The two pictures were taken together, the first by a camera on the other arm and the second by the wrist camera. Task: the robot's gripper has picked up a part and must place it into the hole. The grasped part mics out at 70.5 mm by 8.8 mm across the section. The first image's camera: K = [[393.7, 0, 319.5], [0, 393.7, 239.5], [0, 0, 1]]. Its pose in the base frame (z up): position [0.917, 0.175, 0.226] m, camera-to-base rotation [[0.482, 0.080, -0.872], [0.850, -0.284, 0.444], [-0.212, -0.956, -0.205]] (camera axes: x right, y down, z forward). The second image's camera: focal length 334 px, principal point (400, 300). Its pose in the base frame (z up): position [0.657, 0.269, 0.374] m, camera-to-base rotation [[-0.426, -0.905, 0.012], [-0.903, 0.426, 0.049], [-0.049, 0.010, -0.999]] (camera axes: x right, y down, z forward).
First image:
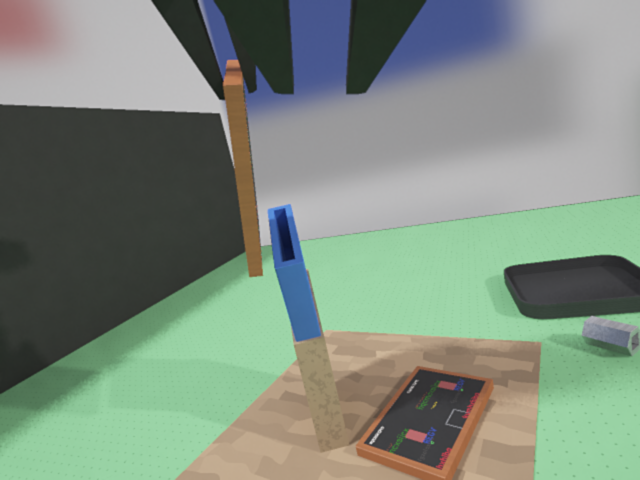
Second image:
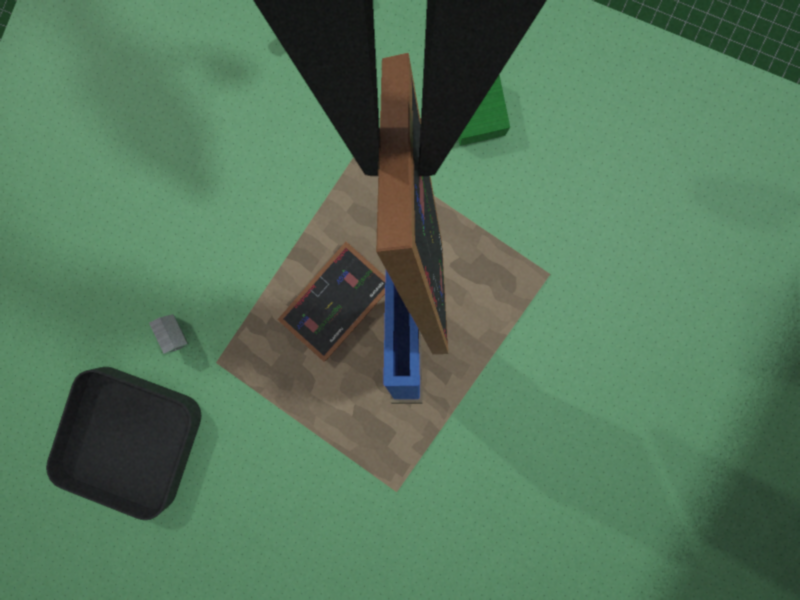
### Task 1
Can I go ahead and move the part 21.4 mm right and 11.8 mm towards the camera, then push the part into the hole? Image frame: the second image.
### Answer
No. That move goes the wrong way. Swing the part's rear end 9° right, pivoting on its tip. Shift the part 21.4 mm left and 11.8 mm towards the camera. Then slide it straight in.
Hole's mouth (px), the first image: (283, 232)
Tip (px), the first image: (254, 246)
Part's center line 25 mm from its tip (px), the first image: (250, 215)
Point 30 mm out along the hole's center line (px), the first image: (274, 196)
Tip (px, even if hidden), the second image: (437, 295)
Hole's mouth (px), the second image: (401, 314)
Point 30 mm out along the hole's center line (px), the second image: (398, 294)
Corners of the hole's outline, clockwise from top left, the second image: (393, 261), (408, 260), (410, 376), (392, 376)
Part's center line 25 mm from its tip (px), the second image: (432, 277)
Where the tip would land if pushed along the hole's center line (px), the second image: (437, 296)
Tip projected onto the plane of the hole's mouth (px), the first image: (255, 247)
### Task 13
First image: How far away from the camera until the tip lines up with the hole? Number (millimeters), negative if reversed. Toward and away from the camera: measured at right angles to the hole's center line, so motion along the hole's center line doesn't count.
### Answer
+9.3
